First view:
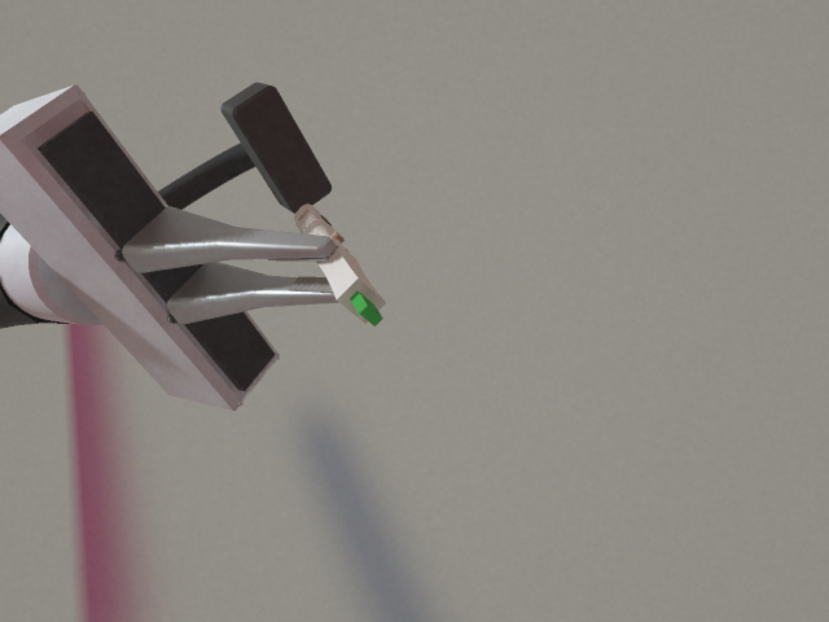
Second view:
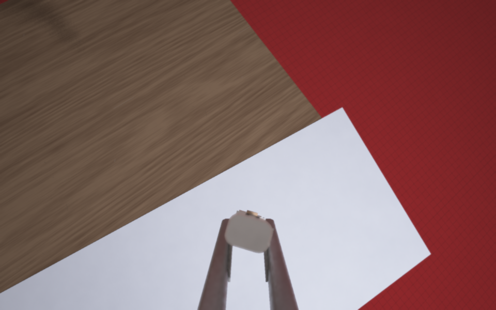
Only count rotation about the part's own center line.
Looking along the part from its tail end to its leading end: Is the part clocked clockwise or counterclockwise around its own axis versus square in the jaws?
clockwise
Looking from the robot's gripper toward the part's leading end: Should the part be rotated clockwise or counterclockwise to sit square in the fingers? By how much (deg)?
counterclockwise, 16°
